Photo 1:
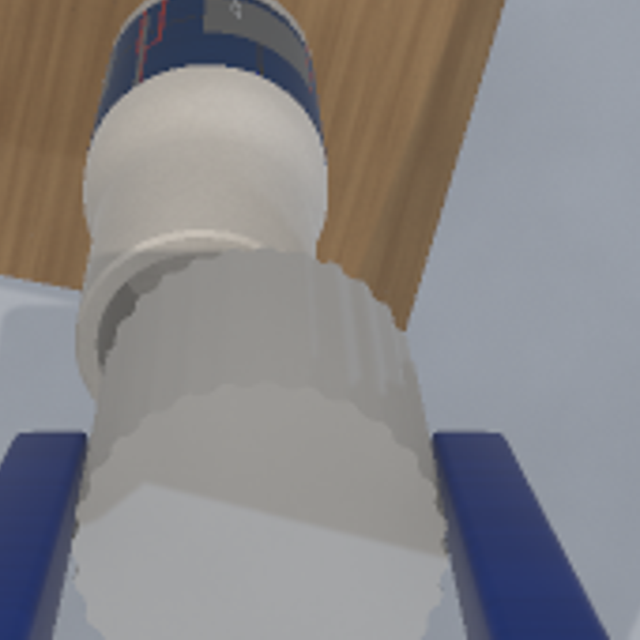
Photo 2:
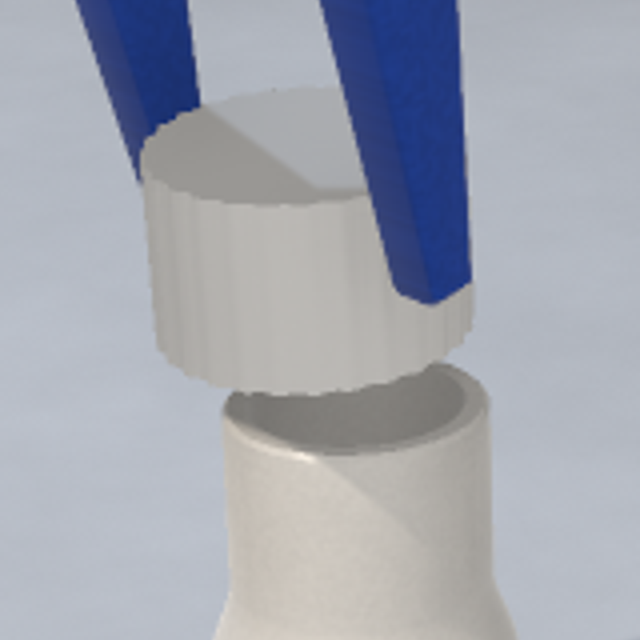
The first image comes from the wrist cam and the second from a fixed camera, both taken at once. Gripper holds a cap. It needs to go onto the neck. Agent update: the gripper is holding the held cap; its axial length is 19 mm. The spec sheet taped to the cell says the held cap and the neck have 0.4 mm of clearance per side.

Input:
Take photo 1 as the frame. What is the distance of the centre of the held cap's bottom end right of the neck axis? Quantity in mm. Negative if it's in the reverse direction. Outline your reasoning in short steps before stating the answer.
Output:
Leading end at (259, 393), neck at (200, 346)
Gap along the axis ≈ 6.4 mm
Pushed straight on, it lands at (258, 348)
Its miss has a component of 58.5 px right
Scale that way ≈ 9.51 px/mm
Offset = 58.5 / 9.51 = 6.2 mm
Answer: 6.2
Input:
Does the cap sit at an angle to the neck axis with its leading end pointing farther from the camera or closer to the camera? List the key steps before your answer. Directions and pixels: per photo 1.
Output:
Leading end at (259, 393)
10 mm back along its center line: (259, 469)
If it were straight, that would be at (262, 474)
The difference has a component of 5.0 px closer to the camera
At about 9.43 px/mm, that's 5.0 / 9.43 = 0.5 mm
Its rear end leans asin(0.5 / 10) = 3° that way, so its leading end points farther from the camera
Answer: Farther
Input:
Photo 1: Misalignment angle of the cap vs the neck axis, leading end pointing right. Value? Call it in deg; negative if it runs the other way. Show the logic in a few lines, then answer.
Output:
Leading end at (259, 393)
10 mm back along its center line: (259, 469)
If it were straight, that would be at (262, 474)
The difference has a component of 2.4 px left
At about 10.92 px/mm, that's 2.4 / 10.92 = 0.2 mm
Its rear end leans asin(0.2 / 10) = 1° that way, so its leading end points right
Answer: 1
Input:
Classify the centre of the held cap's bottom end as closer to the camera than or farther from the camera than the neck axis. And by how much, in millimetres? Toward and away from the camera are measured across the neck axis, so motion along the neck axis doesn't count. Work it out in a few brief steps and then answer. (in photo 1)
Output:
Photo 1: leading end at (259, 393), neck at (200, 346)
Photo 2: leading end at (315, 324), neck at (356, 401)
Let g be the gap along the axis, d the offset away from photo 1's camera, and s the offset to the right in photo 1
s ≈ 6.2 mm
In photo 1 it looks 4.1 mm out along the axis: 0.62 g + 0.78 d - 0.03 s = 4.1
In photo 2 it looks 7.8 mm out along the axis: 0.92 g + 0.26 d + 0.3 s = 7.8
Solving: g = 6.3 mm, d = 0.5 mm
Answer: Farther, 0.5 mm
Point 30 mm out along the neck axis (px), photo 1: (189, 608)
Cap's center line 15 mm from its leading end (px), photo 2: (306, 185)
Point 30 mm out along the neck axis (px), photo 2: (346, 113)
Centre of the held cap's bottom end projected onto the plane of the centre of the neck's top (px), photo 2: (318, 383)
